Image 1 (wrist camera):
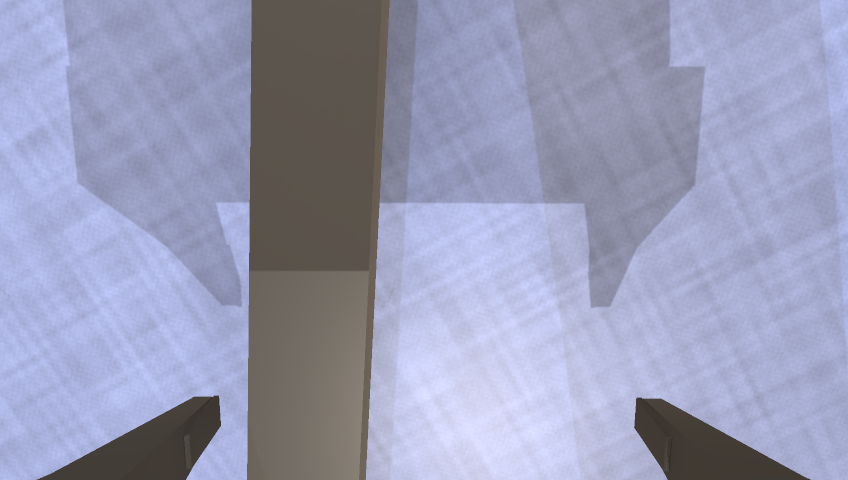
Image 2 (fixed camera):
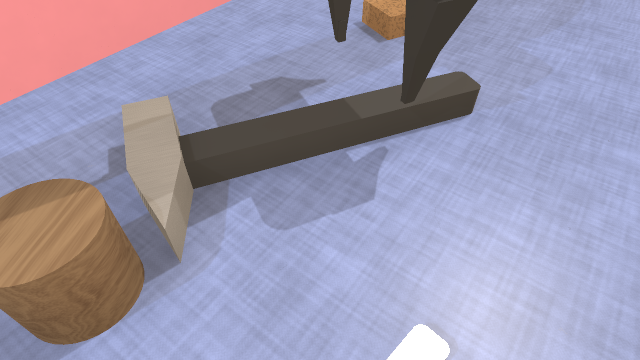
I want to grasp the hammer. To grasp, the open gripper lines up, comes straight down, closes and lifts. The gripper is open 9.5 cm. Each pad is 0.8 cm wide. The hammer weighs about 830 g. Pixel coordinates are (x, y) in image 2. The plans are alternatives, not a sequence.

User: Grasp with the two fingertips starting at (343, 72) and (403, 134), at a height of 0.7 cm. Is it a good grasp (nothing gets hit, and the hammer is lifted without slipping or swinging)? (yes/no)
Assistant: no

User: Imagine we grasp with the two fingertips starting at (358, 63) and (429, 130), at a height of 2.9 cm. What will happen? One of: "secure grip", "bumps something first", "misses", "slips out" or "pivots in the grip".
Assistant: misses
